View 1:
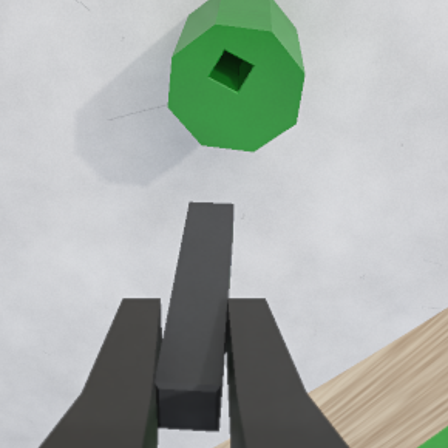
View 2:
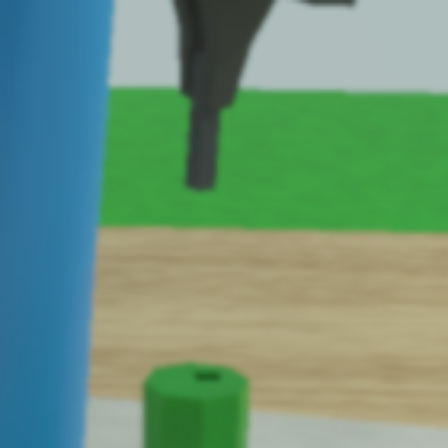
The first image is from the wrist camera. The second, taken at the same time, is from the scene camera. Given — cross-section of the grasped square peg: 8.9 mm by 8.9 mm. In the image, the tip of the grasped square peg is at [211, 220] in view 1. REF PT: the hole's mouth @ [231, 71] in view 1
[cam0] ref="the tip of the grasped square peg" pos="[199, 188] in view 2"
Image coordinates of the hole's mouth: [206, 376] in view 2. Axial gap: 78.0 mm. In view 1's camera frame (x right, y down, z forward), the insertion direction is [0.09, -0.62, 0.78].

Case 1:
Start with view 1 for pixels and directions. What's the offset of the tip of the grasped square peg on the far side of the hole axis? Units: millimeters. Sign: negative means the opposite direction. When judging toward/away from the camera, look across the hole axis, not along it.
5.0

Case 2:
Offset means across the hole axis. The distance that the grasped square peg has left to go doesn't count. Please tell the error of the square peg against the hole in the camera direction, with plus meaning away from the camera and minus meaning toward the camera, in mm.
+5.0 mm

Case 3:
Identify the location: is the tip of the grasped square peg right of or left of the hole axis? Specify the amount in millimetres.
left, 0.2 mm

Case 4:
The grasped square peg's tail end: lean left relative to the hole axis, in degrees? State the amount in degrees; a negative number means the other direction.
0

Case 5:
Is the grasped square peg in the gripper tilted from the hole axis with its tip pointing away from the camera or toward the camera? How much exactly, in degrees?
away, 3°

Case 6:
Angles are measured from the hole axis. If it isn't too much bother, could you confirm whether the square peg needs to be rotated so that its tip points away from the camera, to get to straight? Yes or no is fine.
No

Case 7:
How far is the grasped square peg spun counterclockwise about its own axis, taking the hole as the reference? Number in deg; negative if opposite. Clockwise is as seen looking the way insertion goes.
28

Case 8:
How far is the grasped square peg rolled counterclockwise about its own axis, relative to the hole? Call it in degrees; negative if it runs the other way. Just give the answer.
28

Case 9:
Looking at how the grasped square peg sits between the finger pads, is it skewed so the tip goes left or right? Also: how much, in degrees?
right, 5°
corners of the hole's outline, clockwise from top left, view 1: [224, 50], [253, 66], [237, 92], [208, 77]
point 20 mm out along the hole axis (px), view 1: [228, 95]
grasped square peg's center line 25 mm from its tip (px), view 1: [202, 290]
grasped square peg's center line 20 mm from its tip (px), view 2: [203, 138]
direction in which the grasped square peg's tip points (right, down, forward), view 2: [-0.06, 0.97, 0.22]
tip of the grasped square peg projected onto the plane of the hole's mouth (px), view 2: [195, 377]
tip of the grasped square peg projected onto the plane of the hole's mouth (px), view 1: [228, 87]
